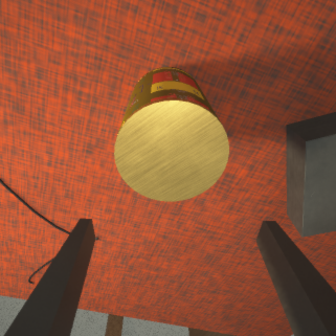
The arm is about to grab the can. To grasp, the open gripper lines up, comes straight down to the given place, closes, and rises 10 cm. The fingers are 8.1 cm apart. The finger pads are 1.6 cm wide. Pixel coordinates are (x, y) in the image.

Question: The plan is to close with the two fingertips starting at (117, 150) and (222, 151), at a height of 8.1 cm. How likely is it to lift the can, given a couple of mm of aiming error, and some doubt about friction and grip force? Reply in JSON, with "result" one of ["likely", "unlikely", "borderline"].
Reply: {"result": "likely"}
